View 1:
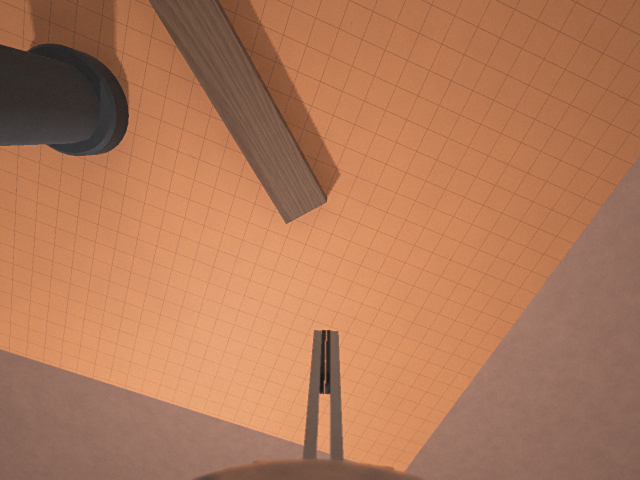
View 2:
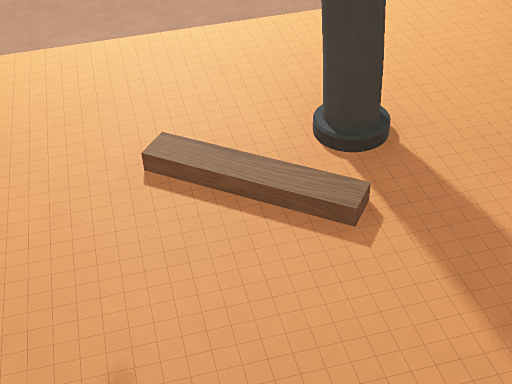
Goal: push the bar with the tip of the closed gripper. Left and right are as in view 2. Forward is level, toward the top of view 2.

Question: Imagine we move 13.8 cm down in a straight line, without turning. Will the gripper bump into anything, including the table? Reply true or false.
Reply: false
